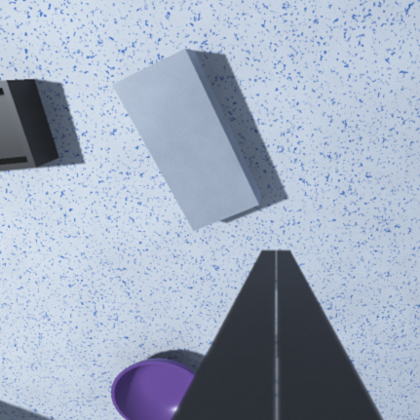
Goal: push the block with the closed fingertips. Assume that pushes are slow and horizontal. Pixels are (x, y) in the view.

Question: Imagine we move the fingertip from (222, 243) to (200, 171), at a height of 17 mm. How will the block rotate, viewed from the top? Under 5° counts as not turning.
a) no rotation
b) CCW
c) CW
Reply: a

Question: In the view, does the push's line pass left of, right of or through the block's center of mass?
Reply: Through it

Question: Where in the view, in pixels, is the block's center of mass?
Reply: (193, 144)
